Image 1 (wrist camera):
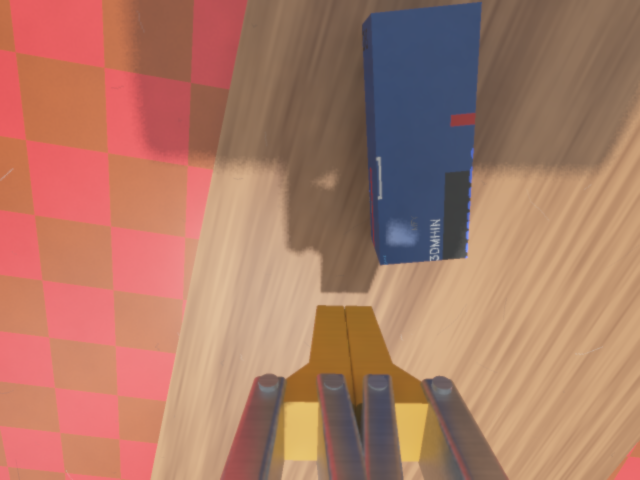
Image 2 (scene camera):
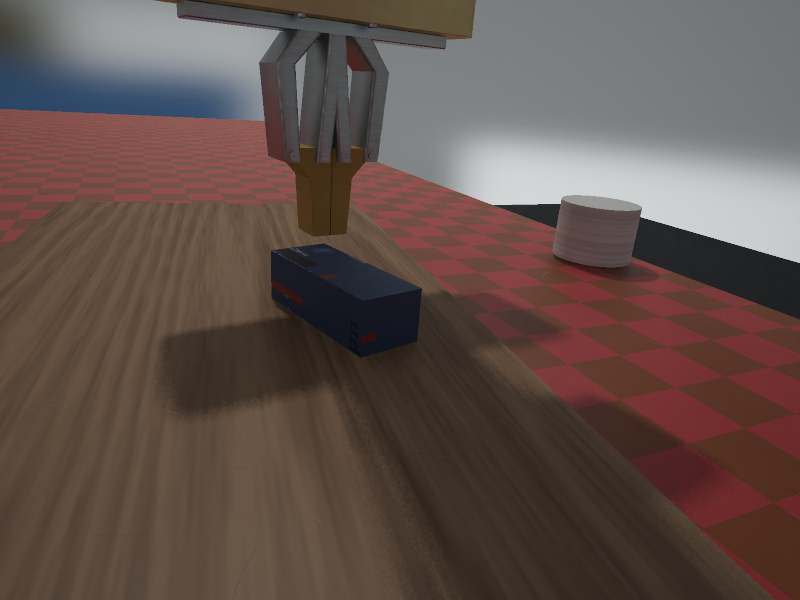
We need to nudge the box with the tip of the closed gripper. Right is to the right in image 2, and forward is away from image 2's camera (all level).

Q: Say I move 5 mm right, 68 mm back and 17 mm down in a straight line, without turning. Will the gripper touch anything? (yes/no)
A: yes
